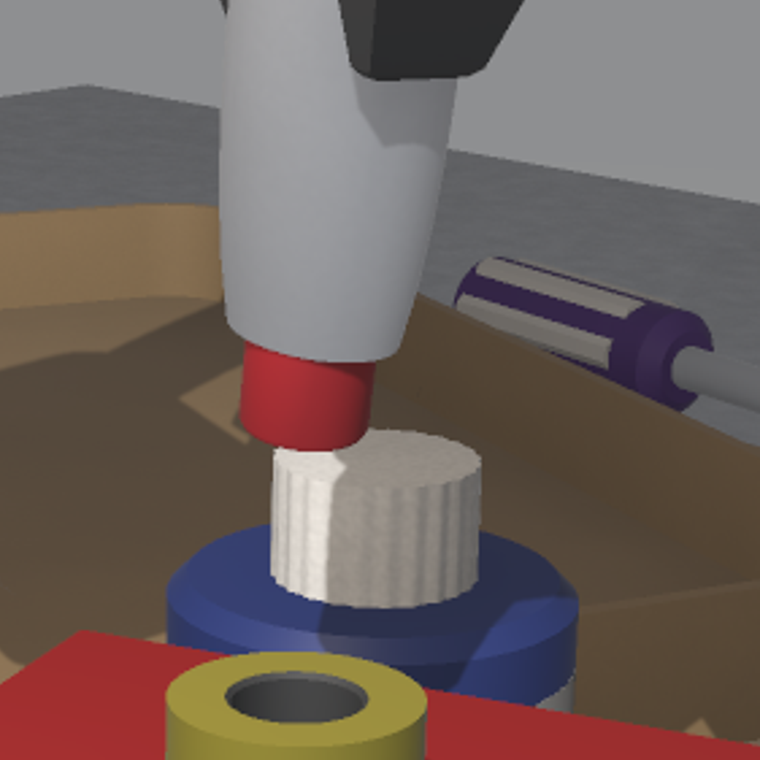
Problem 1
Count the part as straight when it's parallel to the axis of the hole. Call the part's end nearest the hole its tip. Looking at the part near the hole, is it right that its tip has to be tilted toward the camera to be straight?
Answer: Yes
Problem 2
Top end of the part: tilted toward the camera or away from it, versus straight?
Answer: Toward
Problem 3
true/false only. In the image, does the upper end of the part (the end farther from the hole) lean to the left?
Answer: false
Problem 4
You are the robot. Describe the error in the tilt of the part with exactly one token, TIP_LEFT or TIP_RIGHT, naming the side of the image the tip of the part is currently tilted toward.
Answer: TIP_LEFT
